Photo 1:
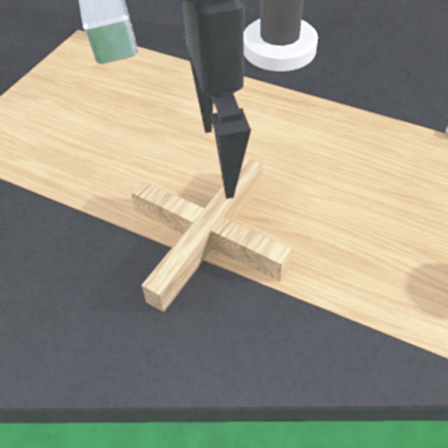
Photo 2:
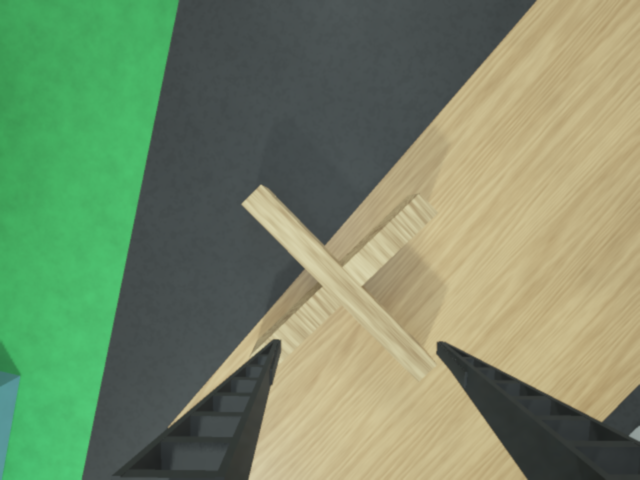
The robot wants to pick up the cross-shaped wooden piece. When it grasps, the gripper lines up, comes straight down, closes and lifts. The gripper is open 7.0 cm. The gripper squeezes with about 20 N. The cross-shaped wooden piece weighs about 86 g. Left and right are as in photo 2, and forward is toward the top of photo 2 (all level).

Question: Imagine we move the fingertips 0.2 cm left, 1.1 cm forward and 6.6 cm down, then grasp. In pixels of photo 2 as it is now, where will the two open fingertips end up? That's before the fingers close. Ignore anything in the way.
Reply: (289, 286) and (394, 288)

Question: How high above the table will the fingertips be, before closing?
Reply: 2.4 cm

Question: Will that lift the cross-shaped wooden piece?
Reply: Yes.

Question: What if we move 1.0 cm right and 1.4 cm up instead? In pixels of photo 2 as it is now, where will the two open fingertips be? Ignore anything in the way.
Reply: (300, 360) and (472, 362)

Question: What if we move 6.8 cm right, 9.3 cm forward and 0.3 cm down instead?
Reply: (436, 137) and (595, 139)
